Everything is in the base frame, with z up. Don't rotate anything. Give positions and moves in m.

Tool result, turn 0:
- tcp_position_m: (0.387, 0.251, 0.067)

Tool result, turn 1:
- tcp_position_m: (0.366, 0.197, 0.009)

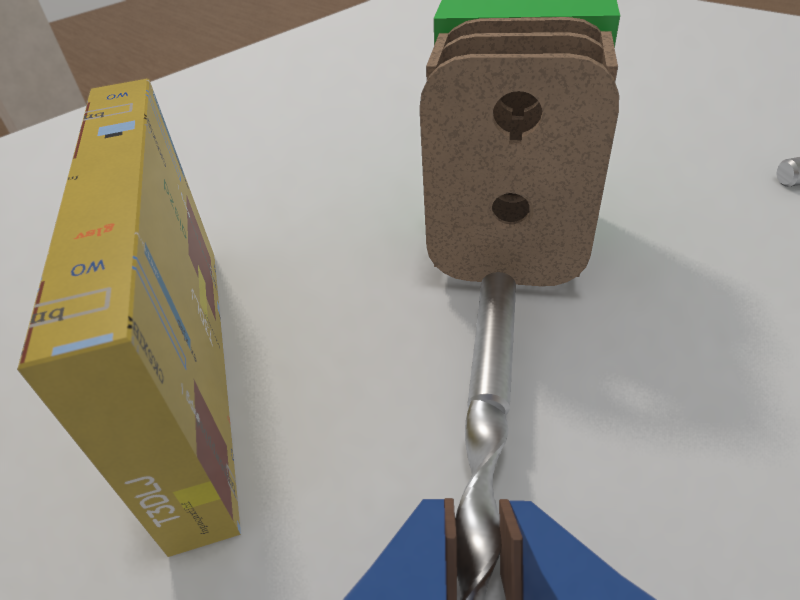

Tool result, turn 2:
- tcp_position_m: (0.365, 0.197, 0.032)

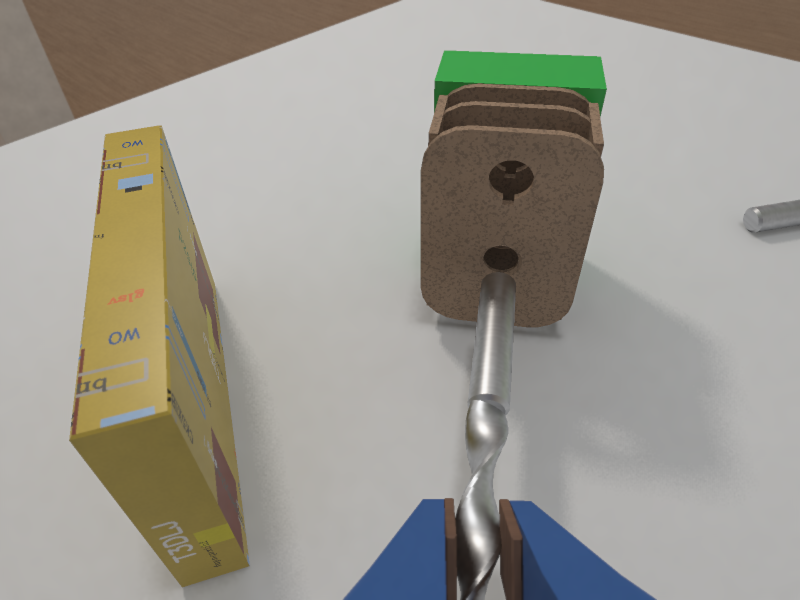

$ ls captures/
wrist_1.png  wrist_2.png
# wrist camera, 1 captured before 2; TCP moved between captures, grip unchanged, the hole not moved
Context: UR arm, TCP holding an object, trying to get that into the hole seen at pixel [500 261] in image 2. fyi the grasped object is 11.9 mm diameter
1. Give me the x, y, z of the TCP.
(0.365, 0.197, 0.032)
